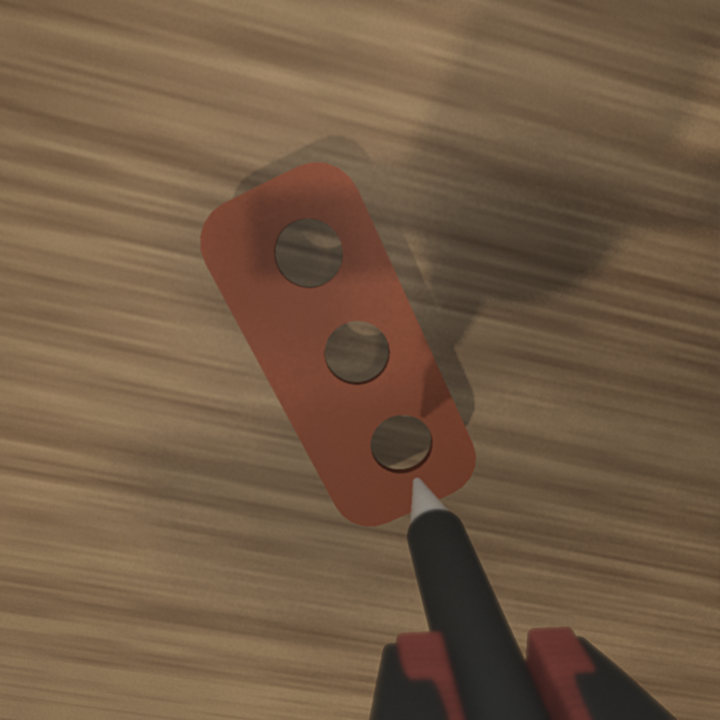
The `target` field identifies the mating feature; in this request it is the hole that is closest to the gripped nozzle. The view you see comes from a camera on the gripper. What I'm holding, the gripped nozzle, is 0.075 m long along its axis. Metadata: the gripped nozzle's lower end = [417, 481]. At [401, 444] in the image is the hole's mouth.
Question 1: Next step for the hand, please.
It's lined up and straight, so push it straight in.

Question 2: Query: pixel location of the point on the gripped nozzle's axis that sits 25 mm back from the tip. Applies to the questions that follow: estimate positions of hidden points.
[439, 544]

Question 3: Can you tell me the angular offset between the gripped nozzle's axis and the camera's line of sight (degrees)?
27°

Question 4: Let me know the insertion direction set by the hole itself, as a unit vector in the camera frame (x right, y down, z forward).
[-0.05, -0.22, 0.97]

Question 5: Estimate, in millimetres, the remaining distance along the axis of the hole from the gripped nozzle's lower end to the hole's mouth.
21 mm

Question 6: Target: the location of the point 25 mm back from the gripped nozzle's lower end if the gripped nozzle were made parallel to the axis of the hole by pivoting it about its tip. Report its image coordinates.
[439, 544]

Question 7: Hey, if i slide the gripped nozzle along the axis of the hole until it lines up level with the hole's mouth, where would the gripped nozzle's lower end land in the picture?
[404, 446]

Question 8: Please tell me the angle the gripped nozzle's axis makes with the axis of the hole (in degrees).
0°
